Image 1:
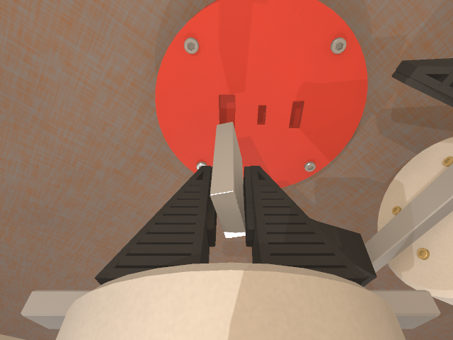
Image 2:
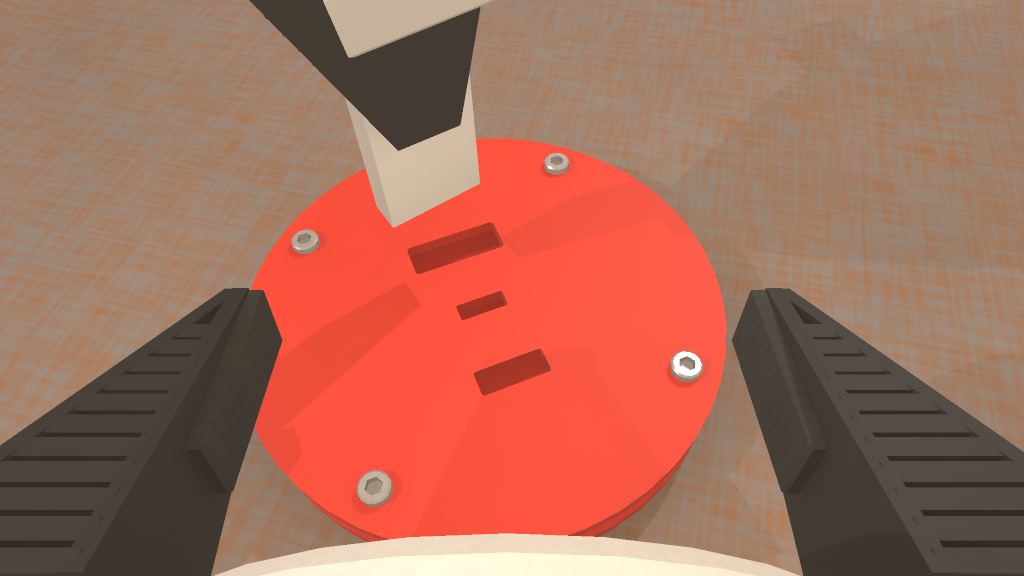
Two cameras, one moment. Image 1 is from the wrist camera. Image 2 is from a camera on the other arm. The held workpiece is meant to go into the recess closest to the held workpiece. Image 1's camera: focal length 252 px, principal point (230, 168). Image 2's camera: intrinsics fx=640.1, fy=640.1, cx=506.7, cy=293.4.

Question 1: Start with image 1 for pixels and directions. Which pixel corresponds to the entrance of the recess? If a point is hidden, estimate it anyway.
(227, 115)
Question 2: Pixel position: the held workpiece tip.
(229, 143)
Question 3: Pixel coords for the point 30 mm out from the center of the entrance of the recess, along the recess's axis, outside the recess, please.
(226, 143)
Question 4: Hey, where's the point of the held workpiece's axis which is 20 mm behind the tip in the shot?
(229, 167)
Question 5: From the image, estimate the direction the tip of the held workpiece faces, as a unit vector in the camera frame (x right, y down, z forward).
[0.00, -0.60, 0.80]
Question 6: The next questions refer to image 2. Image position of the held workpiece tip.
(429, 194)
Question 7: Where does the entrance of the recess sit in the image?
(455, 247)
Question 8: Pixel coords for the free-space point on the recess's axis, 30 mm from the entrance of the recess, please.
(441, 158)
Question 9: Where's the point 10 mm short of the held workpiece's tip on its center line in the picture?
(422, 161)
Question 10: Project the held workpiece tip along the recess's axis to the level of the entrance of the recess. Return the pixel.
(441, 257)
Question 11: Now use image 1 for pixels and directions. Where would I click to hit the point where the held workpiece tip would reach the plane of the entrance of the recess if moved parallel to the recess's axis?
(230, 122)
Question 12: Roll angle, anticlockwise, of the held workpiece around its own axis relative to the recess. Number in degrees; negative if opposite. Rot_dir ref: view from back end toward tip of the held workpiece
+13
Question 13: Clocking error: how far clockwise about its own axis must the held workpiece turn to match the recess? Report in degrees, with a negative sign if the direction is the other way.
+13
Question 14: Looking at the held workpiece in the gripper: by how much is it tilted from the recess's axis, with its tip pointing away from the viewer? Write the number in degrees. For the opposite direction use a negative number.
0
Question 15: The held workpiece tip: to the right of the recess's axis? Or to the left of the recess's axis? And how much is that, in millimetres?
1.7 mm right
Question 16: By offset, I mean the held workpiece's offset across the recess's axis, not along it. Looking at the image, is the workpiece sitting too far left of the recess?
No
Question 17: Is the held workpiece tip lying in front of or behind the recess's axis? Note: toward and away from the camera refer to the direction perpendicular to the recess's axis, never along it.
Behind
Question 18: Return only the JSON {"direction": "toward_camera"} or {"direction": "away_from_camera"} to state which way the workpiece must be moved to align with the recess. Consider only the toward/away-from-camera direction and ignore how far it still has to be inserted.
{"direction": "toward_camera"}
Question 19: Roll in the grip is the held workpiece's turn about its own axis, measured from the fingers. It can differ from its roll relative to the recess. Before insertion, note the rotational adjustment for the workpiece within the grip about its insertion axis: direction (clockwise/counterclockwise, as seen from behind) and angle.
Clockwise, 13°
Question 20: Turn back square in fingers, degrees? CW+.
+13°
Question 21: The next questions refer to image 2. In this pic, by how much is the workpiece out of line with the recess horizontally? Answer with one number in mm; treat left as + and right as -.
+4.0 mm
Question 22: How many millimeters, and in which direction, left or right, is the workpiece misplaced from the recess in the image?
4.0 mm, left
